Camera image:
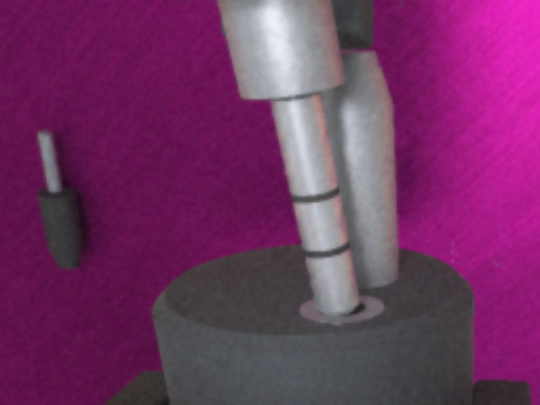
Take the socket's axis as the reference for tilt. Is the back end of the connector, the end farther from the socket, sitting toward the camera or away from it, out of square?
Toward the camera
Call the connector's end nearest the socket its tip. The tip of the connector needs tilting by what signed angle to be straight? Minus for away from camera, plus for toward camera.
+2.2°
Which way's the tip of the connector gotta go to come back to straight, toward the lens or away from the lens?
Toward
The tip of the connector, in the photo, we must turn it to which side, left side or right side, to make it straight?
left
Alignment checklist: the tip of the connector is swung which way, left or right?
right
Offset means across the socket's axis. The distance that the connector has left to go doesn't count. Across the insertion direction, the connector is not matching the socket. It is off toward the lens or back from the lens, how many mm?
Toward the lens, 2 mm.
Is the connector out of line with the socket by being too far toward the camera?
Yes
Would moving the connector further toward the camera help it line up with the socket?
No
